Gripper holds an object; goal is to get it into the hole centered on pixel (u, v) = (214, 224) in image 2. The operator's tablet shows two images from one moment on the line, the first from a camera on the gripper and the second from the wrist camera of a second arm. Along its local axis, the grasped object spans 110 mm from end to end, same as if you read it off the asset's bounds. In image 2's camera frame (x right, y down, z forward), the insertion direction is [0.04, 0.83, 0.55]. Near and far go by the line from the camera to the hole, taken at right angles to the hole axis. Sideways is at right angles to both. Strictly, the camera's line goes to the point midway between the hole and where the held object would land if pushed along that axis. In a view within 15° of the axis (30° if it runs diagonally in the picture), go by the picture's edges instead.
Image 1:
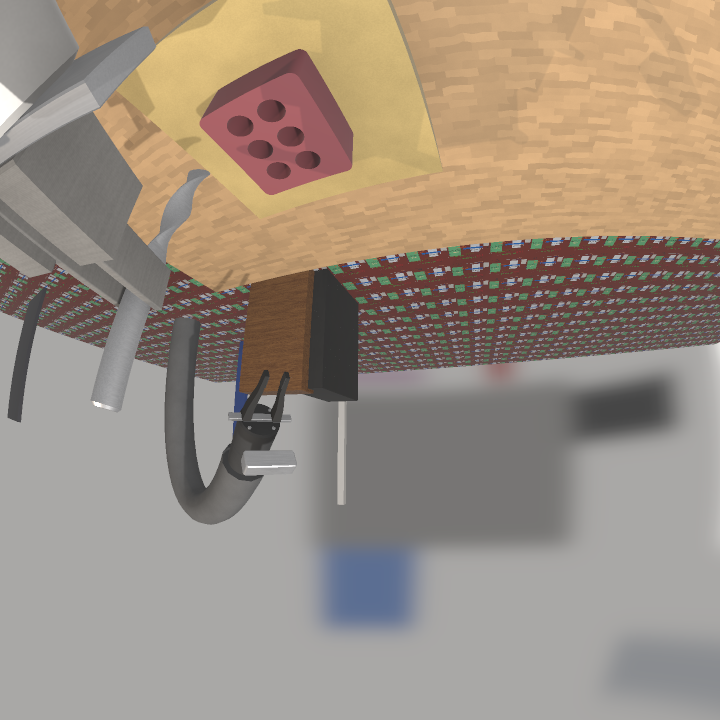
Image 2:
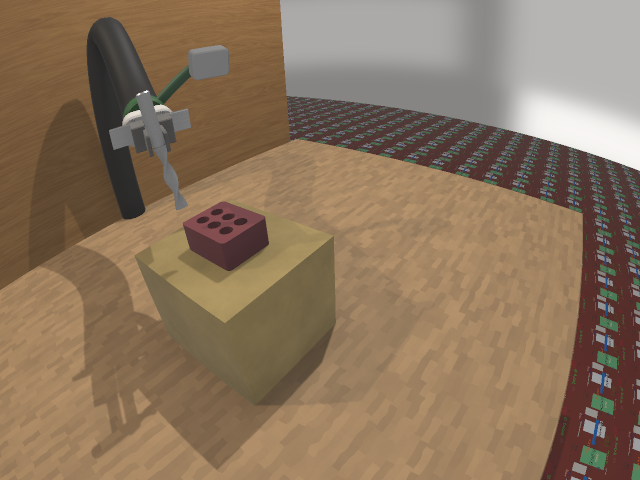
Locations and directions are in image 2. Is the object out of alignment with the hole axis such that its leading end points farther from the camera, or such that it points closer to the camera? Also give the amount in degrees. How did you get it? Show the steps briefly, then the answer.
If it were straight, the object would be seen about 66° from end-on
It's seen about 69° from end-on
Its back end leans 69 - 66 = 3° farther from the camera, so its leading end points closer to the camera
Final answer: 3° closer

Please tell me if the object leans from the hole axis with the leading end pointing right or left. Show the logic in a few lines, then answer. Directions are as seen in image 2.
Leading end at (182, 207)
50 mm back along its center line: (163, 157)
If it were straight, that would be at (169, 156)
The difference has a component of 6.5 px left
At about 1.14 px/mm, that's 6.5 / 1.14 = 5.7 mm
Its back end leans asin(5.7 / 50) = 7° that way, so its leading end points right
Final answer: right
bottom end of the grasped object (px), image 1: (199, 173)
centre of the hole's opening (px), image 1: (260, 149)
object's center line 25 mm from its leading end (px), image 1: (177, 211)
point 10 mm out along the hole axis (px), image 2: (211, 215)
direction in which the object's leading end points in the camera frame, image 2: [0.17, 0.82, 0.54]
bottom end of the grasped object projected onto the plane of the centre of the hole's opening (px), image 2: (187, 229)
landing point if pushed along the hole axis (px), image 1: (211, 143)

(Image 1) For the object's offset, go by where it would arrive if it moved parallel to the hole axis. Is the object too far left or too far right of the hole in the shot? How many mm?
Left, 25.4 mm

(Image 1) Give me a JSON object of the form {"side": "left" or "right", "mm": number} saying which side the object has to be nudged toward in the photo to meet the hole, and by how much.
{"side": "right", "mm": 25.4}
